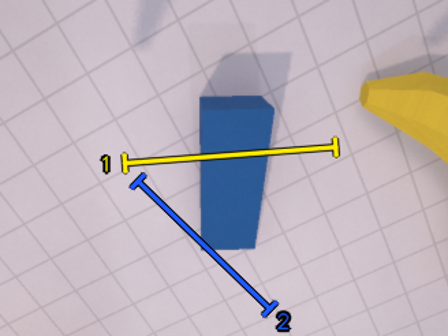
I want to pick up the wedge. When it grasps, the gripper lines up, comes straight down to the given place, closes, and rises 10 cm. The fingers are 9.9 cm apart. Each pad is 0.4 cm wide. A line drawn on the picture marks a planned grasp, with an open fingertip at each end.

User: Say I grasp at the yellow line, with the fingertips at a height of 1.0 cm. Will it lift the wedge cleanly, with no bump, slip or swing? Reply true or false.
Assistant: true
